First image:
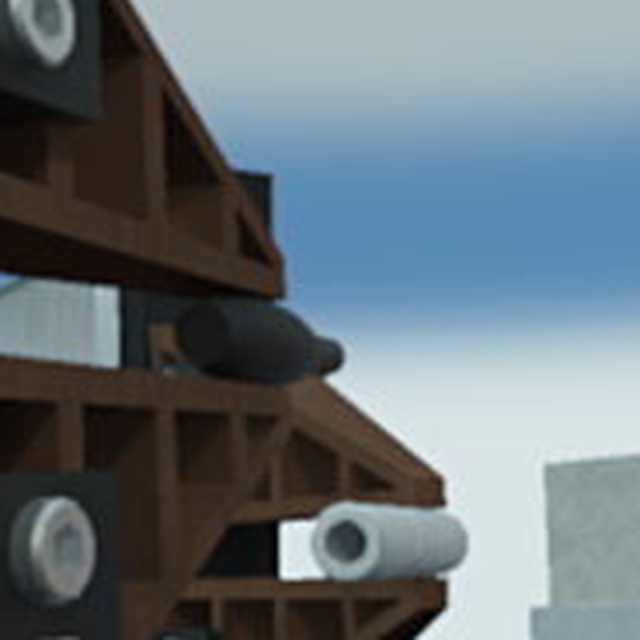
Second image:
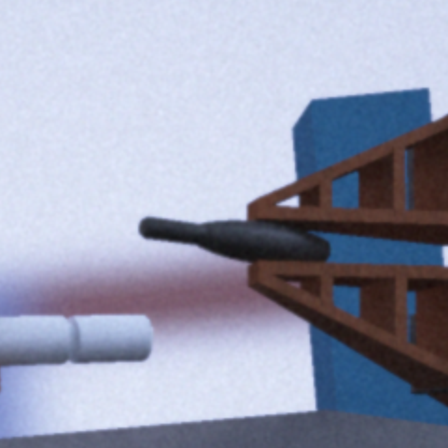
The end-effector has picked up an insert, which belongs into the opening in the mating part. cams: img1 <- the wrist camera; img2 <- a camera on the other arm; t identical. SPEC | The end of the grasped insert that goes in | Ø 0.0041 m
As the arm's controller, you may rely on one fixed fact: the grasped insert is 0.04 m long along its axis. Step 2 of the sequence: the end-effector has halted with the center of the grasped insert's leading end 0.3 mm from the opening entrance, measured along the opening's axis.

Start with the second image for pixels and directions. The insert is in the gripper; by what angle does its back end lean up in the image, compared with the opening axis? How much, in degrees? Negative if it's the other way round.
-5
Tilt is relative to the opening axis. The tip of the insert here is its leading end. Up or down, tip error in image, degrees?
Up 5°
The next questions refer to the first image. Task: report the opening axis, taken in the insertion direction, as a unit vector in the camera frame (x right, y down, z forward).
[0.25, 0.07, 0.96]
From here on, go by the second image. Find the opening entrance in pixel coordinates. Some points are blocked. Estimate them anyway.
(144, 338)
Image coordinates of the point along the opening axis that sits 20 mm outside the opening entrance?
(242, 336)
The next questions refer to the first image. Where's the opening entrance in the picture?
(345, 542)
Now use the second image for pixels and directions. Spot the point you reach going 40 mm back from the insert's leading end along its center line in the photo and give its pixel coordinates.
(321, 251)
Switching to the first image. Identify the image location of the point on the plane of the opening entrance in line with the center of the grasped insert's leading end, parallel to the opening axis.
(330, 357)
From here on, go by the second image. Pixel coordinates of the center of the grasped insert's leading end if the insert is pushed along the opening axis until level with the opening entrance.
(140, 226)
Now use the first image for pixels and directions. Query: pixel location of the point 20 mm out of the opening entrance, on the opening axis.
(277, 542)
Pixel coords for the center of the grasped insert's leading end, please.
(329, 357)
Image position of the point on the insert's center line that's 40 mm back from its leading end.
(202, 335)
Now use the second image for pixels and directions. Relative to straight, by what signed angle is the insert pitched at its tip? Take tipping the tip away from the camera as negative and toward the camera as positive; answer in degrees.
+3°
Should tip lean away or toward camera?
away
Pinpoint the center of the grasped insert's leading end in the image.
(142, 227)
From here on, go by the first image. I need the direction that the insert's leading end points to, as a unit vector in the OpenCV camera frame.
[0.18, 0.00, 0.98]
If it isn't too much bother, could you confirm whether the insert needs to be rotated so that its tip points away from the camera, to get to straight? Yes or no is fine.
No
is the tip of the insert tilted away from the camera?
yes
